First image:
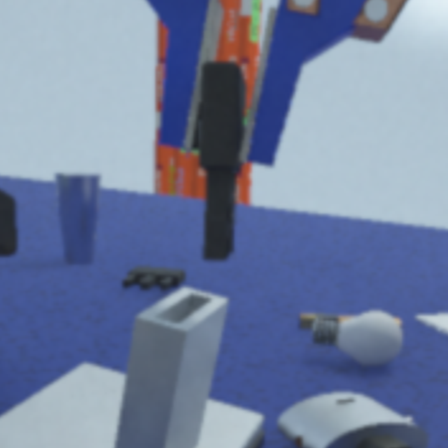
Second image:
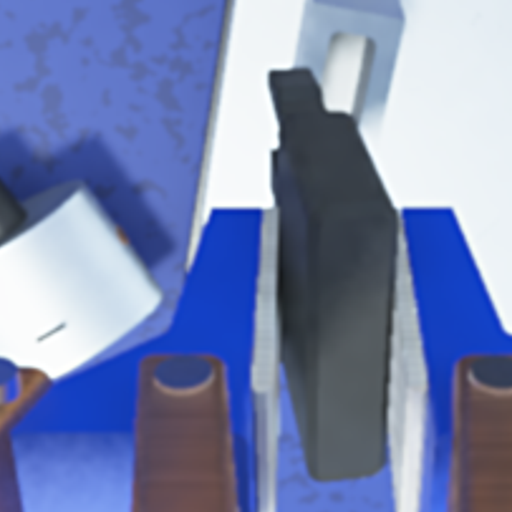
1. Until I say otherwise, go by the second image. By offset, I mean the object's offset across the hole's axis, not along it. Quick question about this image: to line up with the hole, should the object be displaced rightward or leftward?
It should be displaced rightward.

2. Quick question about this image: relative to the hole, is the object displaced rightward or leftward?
It's displaced leftward.

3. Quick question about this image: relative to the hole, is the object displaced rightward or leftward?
It's displaced leftward.

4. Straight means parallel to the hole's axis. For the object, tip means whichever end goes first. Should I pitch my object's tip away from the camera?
Yes.

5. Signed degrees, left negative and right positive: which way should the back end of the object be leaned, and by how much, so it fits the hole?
-10°

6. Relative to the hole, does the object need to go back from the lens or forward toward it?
Back from the lens, 2 mm.

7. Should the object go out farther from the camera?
Yes

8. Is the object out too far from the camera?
No

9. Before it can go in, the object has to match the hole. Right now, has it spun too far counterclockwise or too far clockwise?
counterclockwise

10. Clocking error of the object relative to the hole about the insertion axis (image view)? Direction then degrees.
CCW 11 deg
